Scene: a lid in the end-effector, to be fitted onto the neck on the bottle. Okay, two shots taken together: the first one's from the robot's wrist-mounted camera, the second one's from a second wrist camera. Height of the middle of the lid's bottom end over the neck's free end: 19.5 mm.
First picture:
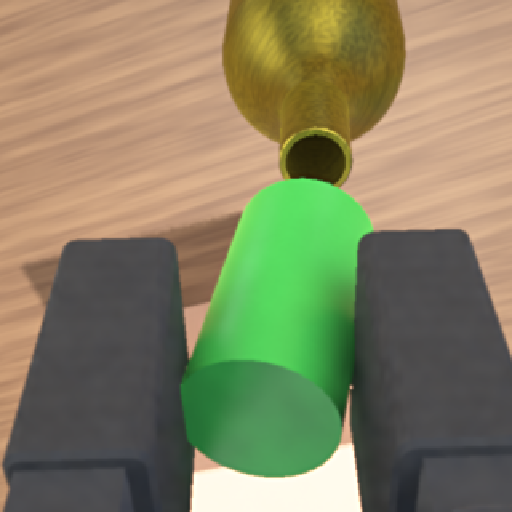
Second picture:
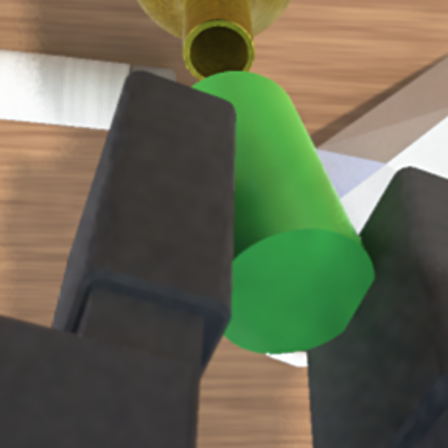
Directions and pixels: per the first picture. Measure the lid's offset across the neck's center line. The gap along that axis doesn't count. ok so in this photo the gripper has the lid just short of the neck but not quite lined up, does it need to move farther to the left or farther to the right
farther to the right
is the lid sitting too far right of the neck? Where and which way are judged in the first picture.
no
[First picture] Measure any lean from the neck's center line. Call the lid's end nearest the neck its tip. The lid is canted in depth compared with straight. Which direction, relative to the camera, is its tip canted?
Toward the camera
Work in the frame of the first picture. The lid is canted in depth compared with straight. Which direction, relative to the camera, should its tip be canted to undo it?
Away from the camera
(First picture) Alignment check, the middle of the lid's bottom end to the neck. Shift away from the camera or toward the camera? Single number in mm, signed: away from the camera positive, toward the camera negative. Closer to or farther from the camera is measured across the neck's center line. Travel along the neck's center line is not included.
0.3
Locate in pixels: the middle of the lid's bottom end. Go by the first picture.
(307, 238)
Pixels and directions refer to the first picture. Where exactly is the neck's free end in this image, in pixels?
(315, 163)
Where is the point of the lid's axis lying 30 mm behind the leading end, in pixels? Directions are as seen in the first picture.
(260, 414)
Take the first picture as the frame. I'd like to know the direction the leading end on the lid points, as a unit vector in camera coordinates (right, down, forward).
[0.17, -0.72, 0.67]
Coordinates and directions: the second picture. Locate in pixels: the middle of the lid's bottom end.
(231, 131)
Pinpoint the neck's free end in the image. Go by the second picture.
(219, 54)
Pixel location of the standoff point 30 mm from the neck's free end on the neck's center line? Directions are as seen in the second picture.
(226, 174)
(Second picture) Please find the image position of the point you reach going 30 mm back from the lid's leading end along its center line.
(291, 287)
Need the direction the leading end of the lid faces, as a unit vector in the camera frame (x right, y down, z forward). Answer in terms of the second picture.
[-0.25, -0.67, 0.70]
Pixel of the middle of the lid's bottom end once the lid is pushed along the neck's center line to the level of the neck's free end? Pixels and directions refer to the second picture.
(226, 58)
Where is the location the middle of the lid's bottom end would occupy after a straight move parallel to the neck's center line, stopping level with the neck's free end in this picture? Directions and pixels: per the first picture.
(306, 161)
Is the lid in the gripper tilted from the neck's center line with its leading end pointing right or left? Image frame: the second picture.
Left
